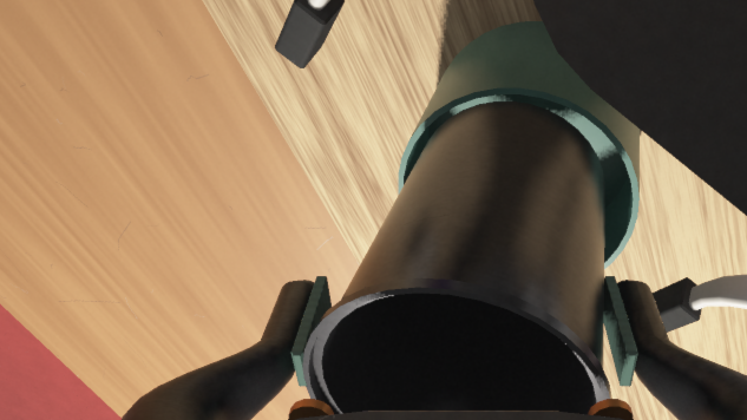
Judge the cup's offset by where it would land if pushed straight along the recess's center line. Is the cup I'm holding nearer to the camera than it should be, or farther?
It's nearer than it should be.
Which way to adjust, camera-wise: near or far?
Far.
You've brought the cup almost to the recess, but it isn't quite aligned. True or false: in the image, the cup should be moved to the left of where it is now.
False
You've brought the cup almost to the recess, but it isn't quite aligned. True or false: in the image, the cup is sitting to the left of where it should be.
True
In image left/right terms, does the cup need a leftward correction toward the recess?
No
